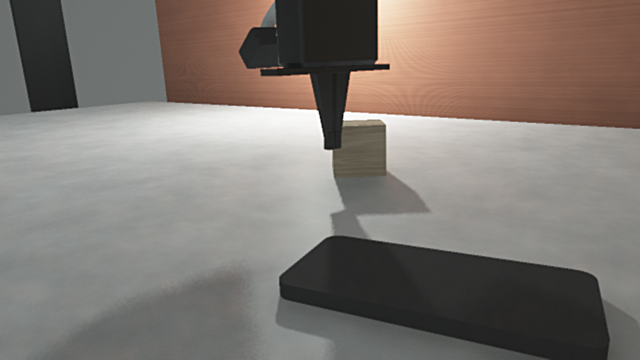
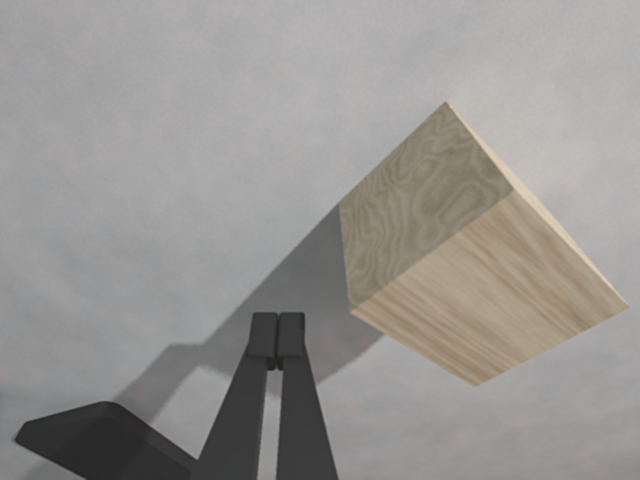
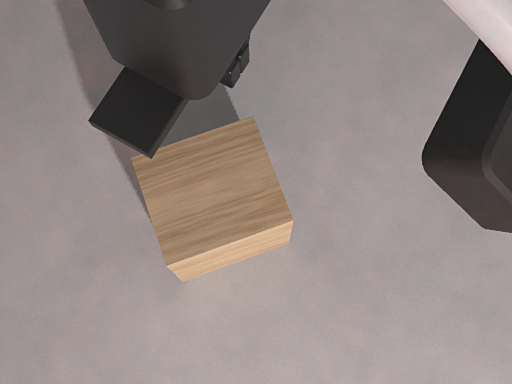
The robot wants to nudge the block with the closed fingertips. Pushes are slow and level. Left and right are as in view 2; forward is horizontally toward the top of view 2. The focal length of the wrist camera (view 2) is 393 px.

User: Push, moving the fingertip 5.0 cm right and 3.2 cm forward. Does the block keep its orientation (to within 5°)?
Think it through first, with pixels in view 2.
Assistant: The push goes from (279, 319) to (456, 238).
In view 2, it goes mostly right.
The center of mass is at (460, 245). Projected to the push's height, it's at (470, 266).
The push's line passes above the center of mass.
Pushing right, above the center of mass, turns it clockwise.
Answer: No.

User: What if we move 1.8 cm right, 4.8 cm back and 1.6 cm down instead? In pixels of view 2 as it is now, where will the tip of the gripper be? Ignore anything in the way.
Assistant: (330, 363)

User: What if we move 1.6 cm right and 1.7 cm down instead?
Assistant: (328, 282)

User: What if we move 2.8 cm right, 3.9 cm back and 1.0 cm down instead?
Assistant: (356, 362)
